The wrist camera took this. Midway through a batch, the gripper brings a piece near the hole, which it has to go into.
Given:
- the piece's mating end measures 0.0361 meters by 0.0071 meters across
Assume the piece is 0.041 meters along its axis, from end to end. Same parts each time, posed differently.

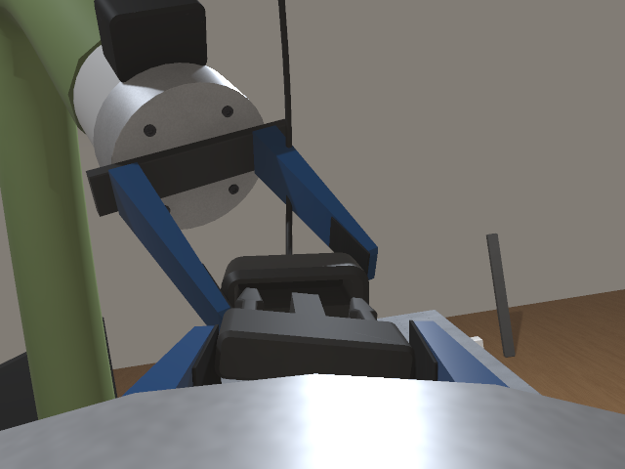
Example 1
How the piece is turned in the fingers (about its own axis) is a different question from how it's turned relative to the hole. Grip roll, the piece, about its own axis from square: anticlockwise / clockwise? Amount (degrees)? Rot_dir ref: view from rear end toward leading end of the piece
Clockwise, 8°
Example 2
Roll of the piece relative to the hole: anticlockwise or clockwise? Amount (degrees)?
Clockwise, 8°
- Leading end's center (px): (303, 305)

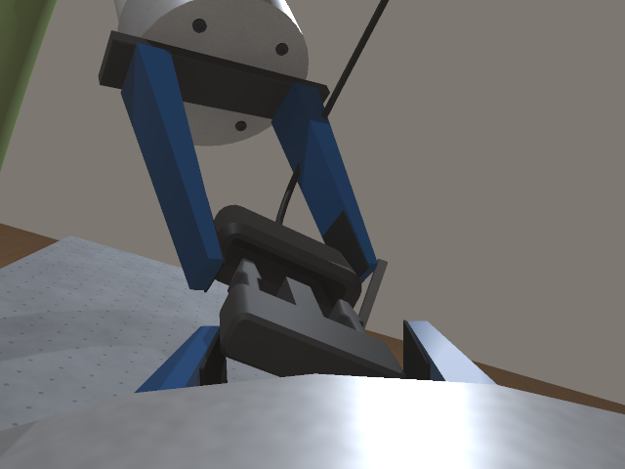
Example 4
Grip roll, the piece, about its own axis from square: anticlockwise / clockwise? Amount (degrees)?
Clockwise, 29°
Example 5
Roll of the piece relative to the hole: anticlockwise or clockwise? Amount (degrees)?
0°
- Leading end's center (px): (292, 292)

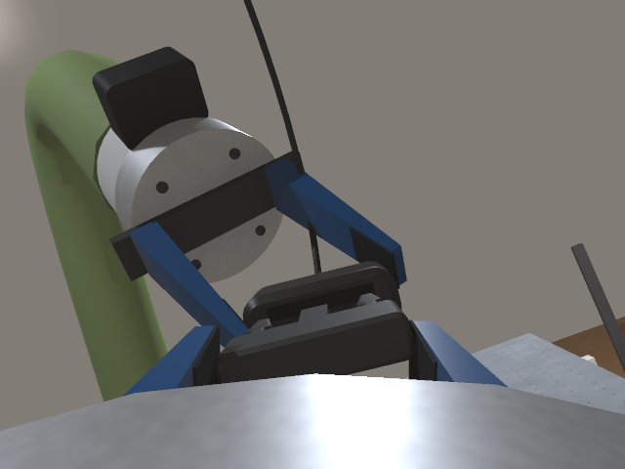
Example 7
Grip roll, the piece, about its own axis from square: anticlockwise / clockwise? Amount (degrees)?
Anticlockwise, 13°
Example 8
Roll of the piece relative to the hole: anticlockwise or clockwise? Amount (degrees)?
0°
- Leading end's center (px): (317, 319)
